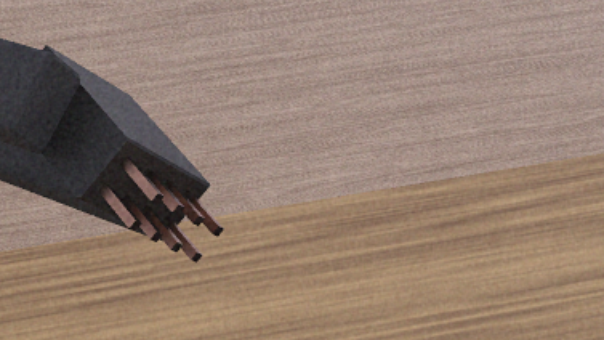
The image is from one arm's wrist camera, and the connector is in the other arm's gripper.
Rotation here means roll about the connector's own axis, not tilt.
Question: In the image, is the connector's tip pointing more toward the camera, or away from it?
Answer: toward

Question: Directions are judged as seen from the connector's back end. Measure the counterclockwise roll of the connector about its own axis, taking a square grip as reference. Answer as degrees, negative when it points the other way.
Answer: -7

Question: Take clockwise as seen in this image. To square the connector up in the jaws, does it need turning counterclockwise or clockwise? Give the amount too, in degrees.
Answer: 7° clockwise

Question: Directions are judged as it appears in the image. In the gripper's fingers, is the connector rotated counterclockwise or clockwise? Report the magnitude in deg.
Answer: 7° counterclockwise
